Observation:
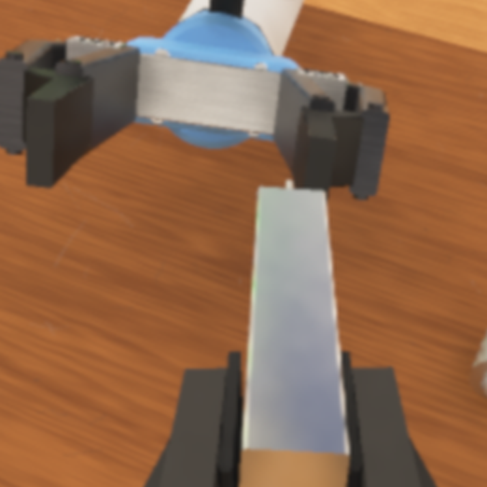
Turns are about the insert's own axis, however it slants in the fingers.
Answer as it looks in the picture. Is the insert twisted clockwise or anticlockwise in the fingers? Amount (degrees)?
clockwise, 4 degrees
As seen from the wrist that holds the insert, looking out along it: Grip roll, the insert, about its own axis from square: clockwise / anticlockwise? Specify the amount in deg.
clockwise, 4 degrees
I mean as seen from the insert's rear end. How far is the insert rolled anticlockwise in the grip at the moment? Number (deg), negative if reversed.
-4
